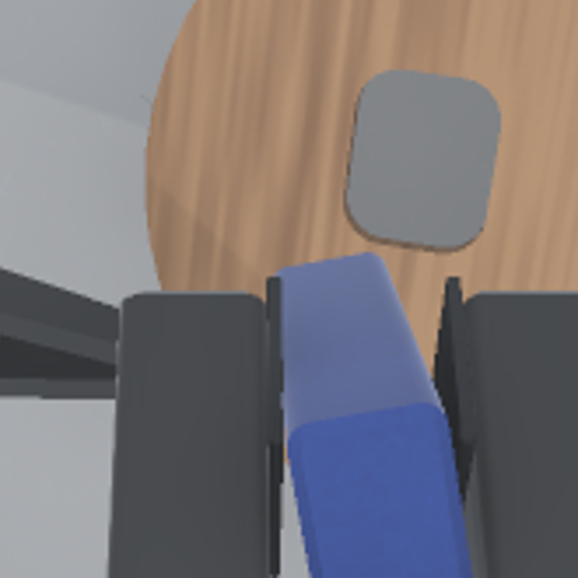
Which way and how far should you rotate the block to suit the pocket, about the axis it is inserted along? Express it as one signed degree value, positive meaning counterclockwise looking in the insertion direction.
-17.1°
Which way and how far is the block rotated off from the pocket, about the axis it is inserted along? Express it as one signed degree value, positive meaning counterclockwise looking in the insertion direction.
+17.1°
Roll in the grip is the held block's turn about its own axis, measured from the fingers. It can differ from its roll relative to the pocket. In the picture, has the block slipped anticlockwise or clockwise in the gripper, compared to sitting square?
anticlockwise
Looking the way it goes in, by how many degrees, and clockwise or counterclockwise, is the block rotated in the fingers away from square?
It's rotated 10.4° counterclockwise away from square.
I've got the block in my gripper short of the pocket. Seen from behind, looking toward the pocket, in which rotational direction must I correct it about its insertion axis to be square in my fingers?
Clockwise
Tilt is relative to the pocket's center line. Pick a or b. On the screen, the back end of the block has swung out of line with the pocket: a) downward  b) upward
b
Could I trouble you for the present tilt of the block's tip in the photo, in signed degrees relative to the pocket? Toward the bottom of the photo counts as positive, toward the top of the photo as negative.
+2.9°
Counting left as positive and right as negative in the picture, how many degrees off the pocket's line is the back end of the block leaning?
-11.9°
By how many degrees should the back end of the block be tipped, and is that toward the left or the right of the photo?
11.9°, toward the left.
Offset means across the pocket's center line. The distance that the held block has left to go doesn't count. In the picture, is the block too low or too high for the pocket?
It's too low in the picture.
